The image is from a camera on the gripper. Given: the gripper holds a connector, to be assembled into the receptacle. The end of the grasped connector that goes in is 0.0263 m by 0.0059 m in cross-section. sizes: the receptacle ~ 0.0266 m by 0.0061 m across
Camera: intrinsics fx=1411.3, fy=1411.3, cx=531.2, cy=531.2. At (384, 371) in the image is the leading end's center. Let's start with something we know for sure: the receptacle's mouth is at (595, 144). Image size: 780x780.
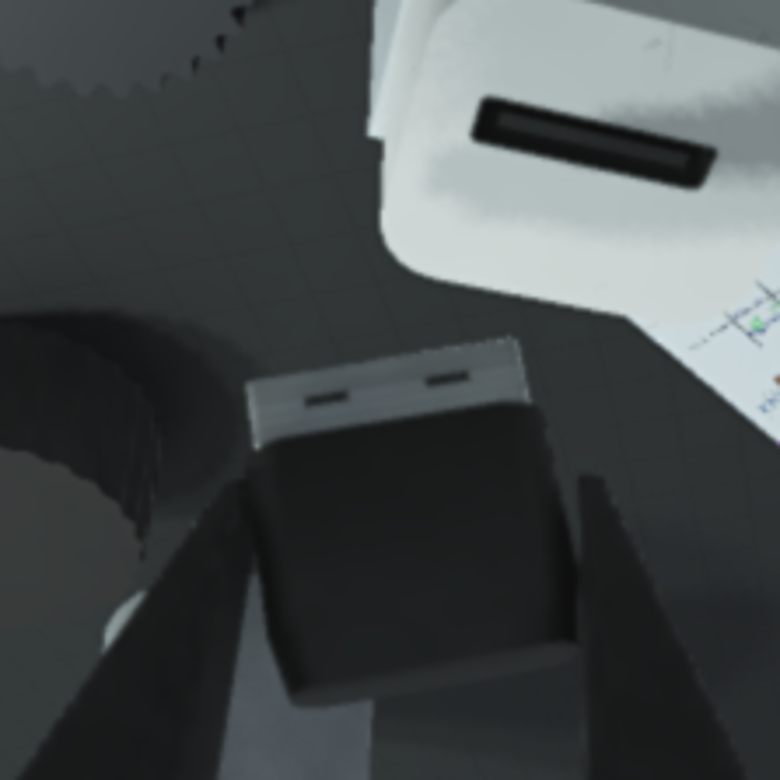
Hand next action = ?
Swing the connector's tail end 8° to the left and 18° toward the viewer, pivoting on its leading end. Turn it 18° clockwise, as seen from its tail end. Move the connector 22.4 mm to the right and 5.8 mm toward the viewer. Then slide it straight in.
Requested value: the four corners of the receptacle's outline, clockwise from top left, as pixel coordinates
(481, 92), (721, 148), (699, 193), (466, 141)
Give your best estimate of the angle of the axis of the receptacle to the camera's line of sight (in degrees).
37°
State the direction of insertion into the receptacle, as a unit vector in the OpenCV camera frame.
[-0.04, -0.78, 0.62]
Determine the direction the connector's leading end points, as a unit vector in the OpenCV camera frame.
[-0.19, -0.92, 0.35]
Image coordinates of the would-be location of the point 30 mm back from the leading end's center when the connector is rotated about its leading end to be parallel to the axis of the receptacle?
(376, 624)
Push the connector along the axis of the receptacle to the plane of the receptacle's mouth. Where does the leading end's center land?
(389, 196)
